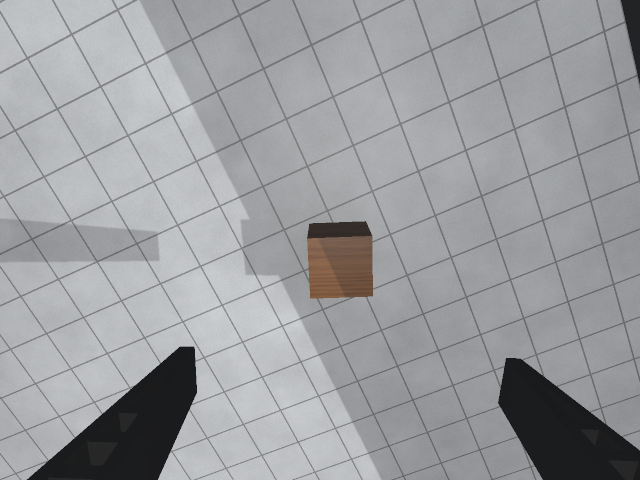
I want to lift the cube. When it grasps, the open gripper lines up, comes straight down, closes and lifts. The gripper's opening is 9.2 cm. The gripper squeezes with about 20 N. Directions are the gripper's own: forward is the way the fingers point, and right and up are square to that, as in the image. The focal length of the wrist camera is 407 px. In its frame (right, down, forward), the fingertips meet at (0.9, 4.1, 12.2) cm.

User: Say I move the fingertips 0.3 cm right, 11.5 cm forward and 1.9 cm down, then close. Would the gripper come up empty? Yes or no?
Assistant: No

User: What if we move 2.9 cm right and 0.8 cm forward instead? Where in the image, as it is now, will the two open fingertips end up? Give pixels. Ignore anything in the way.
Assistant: (295, 357) and (582, 368)

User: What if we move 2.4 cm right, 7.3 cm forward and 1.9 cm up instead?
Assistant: (293, 243) and (493, 250)
